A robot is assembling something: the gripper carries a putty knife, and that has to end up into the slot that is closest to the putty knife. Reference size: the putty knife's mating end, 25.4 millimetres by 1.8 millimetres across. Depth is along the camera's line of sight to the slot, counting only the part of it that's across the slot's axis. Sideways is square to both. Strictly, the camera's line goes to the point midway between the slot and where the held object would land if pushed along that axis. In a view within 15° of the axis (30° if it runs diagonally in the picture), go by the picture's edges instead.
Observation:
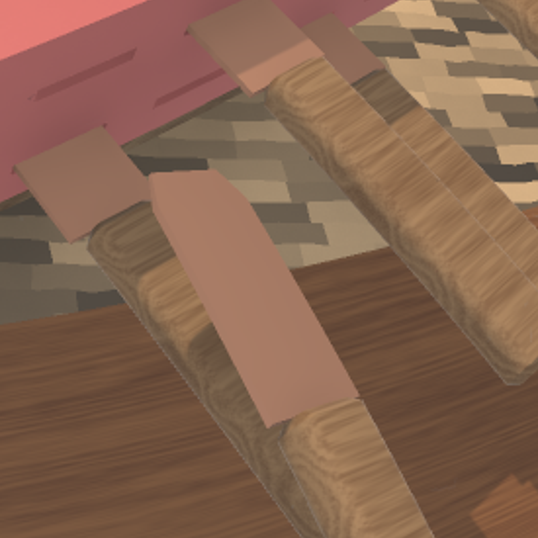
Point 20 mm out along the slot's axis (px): (144, 141)
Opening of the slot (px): (87, 74)
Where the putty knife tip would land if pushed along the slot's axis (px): (90, 65)
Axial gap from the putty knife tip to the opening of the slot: 31.3 mm

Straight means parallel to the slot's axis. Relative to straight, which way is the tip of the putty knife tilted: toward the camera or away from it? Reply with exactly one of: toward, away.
away

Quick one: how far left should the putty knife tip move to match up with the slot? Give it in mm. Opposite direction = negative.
1.8
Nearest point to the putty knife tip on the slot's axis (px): (178, 181)
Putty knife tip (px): (183, 172)

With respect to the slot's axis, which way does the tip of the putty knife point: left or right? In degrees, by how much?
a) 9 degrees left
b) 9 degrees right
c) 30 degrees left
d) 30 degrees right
b

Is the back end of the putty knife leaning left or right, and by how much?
Left, 9°
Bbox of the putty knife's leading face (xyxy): [148, 169, 215, 175]

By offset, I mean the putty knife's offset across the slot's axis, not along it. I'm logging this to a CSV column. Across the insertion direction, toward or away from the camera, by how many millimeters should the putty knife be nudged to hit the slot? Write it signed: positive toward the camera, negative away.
-2.1

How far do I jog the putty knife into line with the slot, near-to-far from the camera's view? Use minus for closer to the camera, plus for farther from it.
+2.1 mm

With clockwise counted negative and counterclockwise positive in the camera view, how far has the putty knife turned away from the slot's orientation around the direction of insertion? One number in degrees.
-18°

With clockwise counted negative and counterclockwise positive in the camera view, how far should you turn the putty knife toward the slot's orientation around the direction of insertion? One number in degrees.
+18°
